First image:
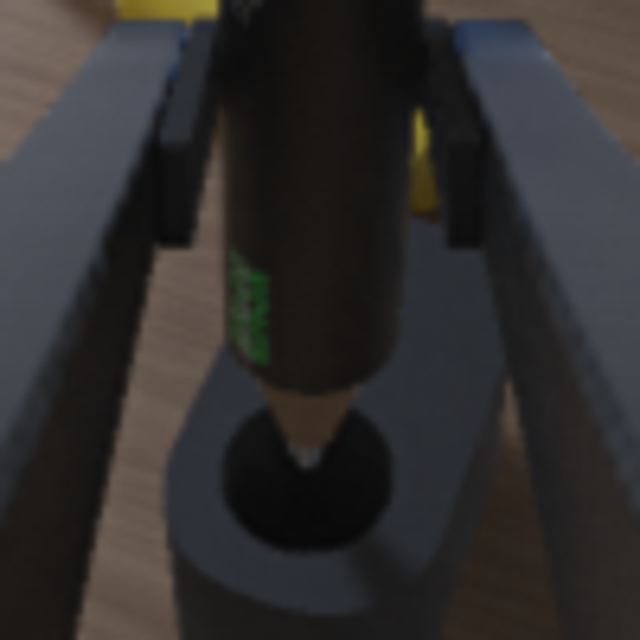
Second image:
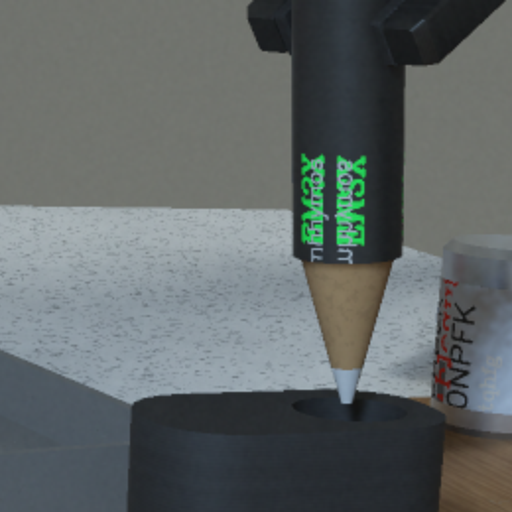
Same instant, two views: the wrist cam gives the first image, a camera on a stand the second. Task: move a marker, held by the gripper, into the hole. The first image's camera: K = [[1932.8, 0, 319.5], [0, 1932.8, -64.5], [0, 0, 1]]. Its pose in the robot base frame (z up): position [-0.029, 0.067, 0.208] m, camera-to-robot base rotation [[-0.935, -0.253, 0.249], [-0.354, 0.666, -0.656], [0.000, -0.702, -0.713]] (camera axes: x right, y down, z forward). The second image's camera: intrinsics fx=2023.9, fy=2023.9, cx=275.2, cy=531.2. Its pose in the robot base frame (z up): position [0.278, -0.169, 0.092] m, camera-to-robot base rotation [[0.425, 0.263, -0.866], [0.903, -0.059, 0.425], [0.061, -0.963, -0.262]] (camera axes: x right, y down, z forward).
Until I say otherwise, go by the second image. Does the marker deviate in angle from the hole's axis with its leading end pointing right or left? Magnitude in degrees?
4 degrees right
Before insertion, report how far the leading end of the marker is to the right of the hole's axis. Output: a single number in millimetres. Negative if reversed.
0
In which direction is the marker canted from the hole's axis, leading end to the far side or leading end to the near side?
far side
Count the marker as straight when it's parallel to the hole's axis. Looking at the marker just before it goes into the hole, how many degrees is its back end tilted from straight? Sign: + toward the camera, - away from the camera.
+2°
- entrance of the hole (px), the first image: (307, 473)
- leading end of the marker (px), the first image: (307, 460)
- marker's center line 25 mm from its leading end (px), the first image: (312, 306)
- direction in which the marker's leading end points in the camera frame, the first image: [-0.02, 0.75, 0.66]
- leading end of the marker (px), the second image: (346, 402)
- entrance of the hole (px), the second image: (349, 409)
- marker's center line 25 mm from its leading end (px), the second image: (347, 240)
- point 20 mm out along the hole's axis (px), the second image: (358, 280)
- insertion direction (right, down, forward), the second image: [-0.06, 0.96, 0.26]
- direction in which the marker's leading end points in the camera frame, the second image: [0.01, 0.95, 0.30]
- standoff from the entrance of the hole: 1 mm
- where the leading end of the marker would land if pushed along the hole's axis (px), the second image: (346, 409)
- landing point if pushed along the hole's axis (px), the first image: (307, 466)
